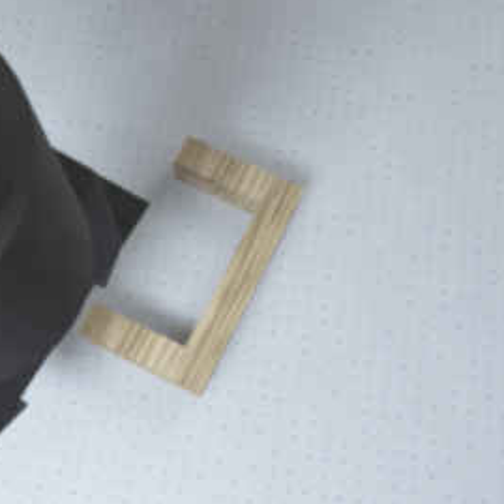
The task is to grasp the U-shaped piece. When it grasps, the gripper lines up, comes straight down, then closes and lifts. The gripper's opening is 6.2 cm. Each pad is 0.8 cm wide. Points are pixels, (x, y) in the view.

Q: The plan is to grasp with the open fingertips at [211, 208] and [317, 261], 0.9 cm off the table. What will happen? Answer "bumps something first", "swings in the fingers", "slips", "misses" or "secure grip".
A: secure grip
